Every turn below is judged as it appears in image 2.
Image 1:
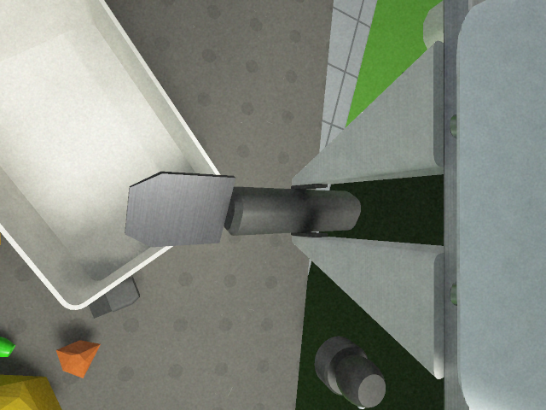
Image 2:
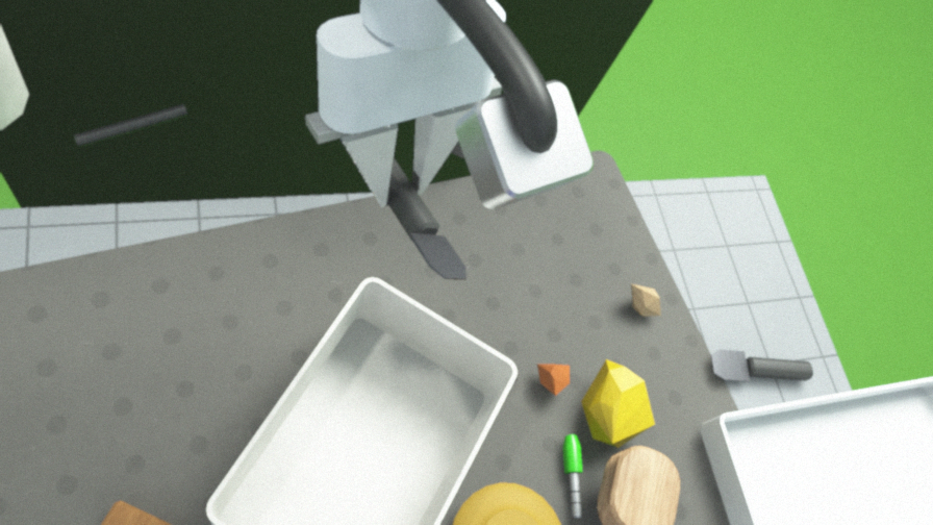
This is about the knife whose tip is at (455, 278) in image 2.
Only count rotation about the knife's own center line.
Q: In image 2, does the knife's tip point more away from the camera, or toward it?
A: toward
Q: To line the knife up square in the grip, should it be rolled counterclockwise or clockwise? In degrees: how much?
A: counterclockwise, 30°
